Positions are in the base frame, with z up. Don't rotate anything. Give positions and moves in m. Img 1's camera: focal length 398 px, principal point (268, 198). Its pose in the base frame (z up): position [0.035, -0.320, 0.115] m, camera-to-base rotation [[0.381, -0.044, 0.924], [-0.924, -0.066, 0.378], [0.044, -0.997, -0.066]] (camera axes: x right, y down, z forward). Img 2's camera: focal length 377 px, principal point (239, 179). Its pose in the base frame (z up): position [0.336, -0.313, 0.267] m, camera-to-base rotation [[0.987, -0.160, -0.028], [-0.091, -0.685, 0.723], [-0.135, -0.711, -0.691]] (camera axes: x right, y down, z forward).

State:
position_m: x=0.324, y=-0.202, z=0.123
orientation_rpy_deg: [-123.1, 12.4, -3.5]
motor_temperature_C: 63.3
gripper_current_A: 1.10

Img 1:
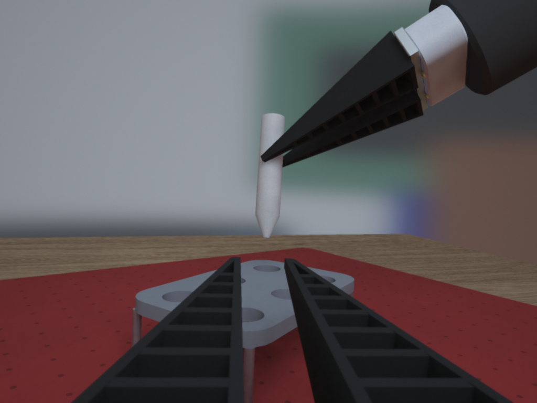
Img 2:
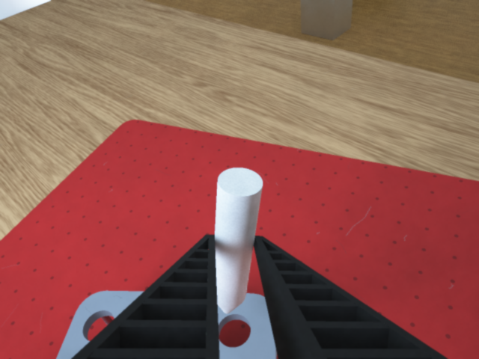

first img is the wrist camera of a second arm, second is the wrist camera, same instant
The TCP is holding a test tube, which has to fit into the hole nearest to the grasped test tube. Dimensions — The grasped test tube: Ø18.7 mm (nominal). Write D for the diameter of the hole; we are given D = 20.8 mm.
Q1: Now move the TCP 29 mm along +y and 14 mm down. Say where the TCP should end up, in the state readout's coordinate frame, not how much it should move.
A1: x=0.324, y=-0.173, z=0.109

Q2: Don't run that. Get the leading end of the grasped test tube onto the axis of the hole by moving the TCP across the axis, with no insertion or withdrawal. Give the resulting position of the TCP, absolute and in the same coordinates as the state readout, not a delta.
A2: x=0.324, y=-0.204, z=0.123
